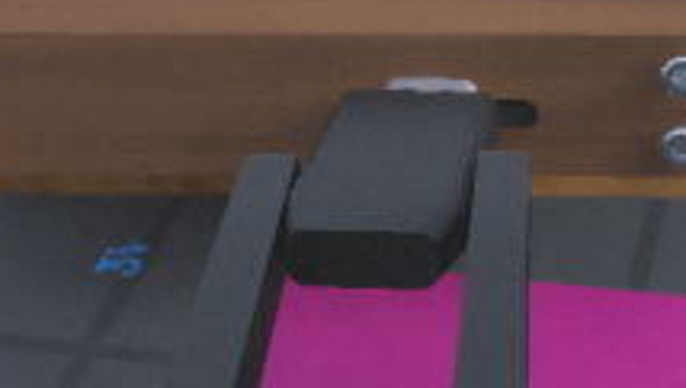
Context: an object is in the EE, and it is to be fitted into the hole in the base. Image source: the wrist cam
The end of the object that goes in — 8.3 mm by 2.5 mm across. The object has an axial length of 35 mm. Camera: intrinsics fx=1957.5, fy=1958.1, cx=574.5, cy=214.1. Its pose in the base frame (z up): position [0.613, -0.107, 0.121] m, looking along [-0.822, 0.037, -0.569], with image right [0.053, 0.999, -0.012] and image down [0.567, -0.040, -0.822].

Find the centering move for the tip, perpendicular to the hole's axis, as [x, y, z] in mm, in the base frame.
[0.4, 5.1, -2.7]
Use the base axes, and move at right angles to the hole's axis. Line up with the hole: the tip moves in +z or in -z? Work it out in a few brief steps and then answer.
Move right ≈ 5.5 mm, along [0.08, 0.98, -0.17]
Move away from the camera ≈ 1.8 mm, along [-0.01, -0.17, -0.99]
z: 5.5 × -0.17 + 1.8 × -0.99 = -2.7 mm
So: -z
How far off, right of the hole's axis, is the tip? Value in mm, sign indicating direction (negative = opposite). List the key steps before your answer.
Tip at (431, 90), hole at (490, 113)
Gap along the axis ≈ 0.5 mm
Pushed straight in, it lands at (432, 88)
Its miss has a component of 61.2 px left
Scale that way ≈ 11.05 px/mm
Offset = 61.2 / 11.05 = 5.5 mm
So: -5.5
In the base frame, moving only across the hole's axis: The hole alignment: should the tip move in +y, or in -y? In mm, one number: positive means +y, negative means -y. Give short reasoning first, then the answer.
Move right ≈ 5.5 mm, along [0.08, 0.98, -0.17]
Move away from the camera ≈ 1.8 mm, along [-0.01, -0.17, -0.99]
y: 5.5 × 0.98 + 1.8 × -0.17 = 5.1 mm
So: 5.1
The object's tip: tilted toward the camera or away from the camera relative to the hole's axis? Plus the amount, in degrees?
9° away
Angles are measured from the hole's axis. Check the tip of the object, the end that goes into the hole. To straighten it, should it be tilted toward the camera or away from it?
Toward the camera
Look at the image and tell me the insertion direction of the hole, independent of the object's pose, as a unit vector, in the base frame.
[-1.00, 0.08, 0.00]
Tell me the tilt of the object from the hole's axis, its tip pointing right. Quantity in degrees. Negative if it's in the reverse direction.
5
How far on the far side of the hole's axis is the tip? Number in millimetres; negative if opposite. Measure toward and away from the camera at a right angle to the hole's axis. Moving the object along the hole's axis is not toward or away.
-1.8
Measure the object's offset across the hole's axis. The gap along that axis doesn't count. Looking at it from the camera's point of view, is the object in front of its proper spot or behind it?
front
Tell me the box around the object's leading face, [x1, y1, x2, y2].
[386, 77, 476, 104]
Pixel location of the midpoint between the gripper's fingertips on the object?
(390, 173)
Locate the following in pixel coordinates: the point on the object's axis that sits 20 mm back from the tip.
(394, 179)
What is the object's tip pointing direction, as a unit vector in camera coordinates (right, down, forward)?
[0.08, -0.42, 0.91]
